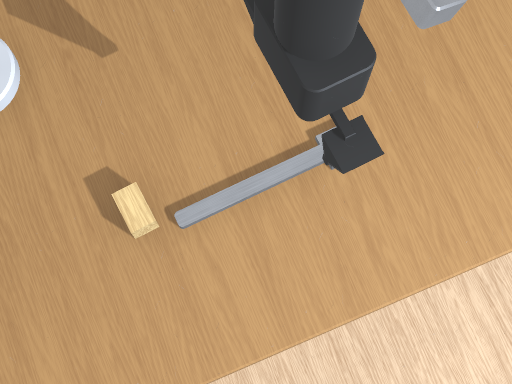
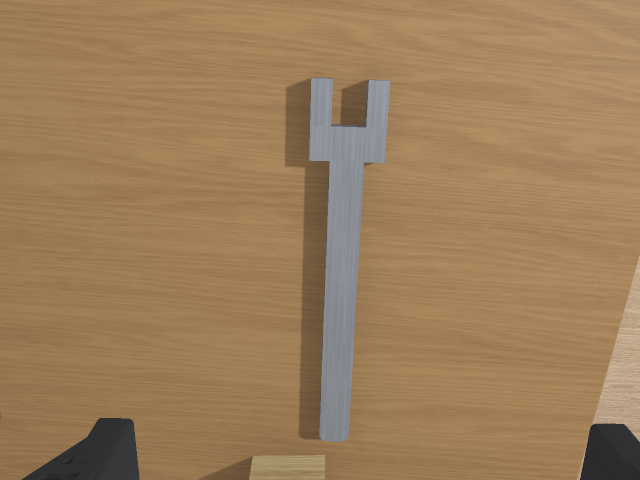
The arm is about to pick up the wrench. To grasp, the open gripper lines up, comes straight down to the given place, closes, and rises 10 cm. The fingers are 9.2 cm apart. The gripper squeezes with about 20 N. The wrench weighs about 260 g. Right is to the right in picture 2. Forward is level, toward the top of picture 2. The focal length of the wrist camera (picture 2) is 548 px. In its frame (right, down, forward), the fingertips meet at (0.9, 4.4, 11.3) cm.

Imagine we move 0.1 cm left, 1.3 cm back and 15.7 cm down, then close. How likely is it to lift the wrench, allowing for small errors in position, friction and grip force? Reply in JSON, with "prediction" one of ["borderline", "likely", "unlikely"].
{"prediction": "unlikely"}

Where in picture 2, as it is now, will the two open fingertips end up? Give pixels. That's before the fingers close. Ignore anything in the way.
(238, 255) and (428, 257)

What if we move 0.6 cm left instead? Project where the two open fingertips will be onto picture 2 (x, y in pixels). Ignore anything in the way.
(109, 449) and (555, 454)

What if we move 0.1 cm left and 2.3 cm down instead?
(164, 386) and (537, 391)

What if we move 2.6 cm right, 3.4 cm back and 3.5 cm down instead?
(278, 467) and (599, 470)

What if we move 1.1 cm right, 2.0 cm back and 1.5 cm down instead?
(210, 475) and (587, 479)

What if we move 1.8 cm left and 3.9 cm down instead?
(117, 353) and (452, 357)
